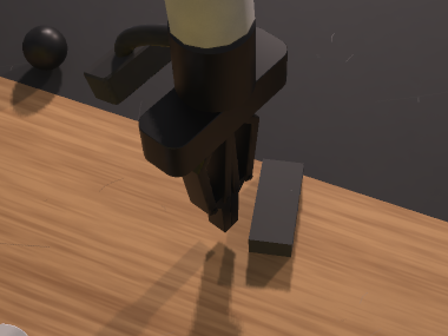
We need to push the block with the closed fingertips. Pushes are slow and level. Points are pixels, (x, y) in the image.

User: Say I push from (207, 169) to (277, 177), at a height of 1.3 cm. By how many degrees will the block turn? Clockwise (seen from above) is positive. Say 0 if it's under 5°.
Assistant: 28
